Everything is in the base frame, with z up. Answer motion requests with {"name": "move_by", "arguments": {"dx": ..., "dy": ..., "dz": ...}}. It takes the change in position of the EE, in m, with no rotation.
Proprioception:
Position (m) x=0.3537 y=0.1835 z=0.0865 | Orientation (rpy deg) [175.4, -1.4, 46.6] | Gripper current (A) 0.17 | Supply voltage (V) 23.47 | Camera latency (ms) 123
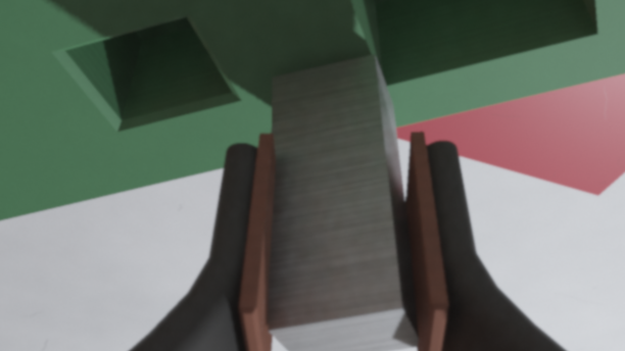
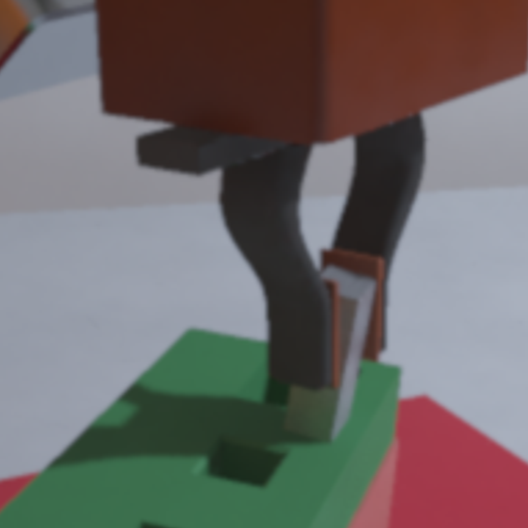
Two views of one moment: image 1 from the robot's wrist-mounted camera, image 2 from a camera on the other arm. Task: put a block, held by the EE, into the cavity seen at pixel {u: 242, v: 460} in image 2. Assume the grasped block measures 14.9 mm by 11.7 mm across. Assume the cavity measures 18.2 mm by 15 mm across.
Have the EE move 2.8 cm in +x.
{"name": "move_by", "arguments": {"dx": 0.0280, "dy": 0.0000, "dz": 0.0000}}
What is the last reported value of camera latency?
123 ms
